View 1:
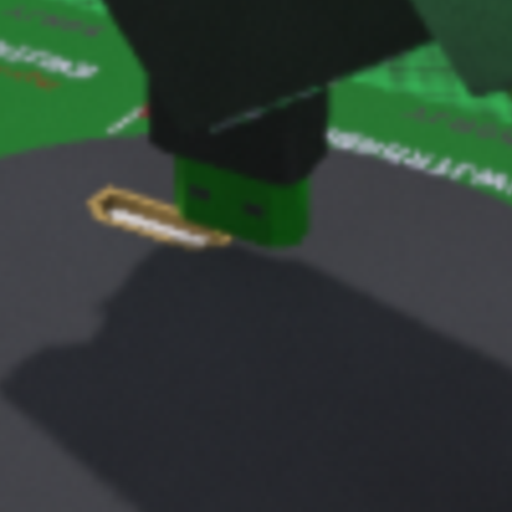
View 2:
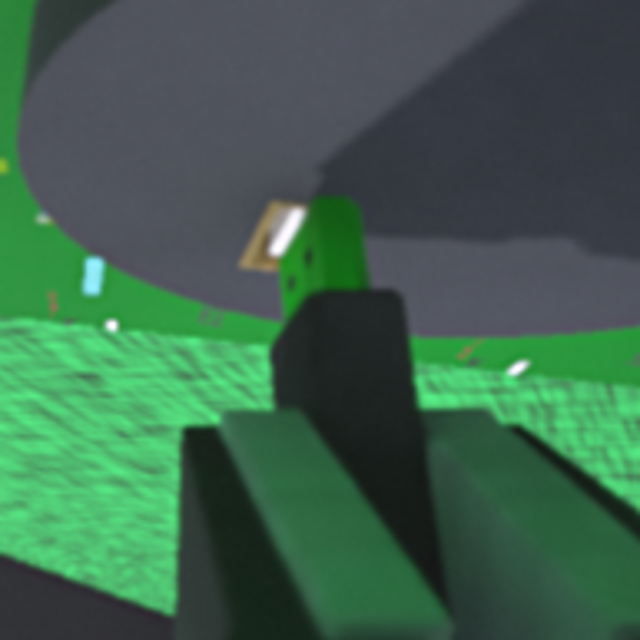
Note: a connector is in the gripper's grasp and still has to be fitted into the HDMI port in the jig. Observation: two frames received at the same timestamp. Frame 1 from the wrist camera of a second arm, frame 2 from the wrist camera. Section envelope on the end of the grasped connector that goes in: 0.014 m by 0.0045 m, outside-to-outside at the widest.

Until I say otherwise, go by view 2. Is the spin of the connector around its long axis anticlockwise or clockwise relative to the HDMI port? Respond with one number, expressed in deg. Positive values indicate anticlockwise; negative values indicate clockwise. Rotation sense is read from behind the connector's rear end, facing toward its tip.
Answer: 0
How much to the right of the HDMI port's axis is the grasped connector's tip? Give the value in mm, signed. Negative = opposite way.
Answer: 2.8
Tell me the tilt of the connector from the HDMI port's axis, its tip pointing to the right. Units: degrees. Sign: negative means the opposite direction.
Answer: -7
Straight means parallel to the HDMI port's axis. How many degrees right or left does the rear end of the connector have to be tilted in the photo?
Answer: 7° left.
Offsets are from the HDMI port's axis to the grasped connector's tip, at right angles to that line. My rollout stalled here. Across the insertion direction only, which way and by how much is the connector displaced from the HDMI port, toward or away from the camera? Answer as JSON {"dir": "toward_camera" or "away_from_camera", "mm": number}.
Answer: {"dir": "toward_camera", "mm": 9.1}
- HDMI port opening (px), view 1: [158, 220]
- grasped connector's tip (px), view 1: [237, 225]
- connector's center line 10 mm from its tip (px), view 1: [237, 141]
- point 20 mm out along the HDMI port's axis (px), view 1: [167, 44]
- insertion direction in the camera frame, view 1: [-0.02, 0.92, 0.40]
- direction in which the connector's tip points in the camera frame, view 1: [0.04, 0.87, 0.49]
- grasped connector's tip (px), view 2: [319, 227]
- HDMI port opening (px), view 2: [288, 239]
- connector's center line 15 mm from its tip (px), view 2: [338, 385]
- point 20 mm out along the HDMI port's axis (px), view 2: [282, 435]
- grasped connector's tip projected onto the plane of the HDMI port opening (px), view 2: [319, 200]
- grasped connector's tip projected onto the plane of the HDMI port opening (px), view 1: [235, 249]
